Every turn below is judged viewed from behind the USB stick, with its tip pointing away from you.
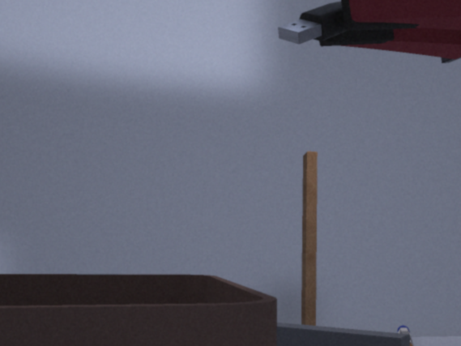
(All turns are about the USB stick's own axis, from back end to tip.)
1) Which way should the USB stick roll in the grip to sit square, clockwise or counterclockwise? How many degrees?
clockwise, 31°
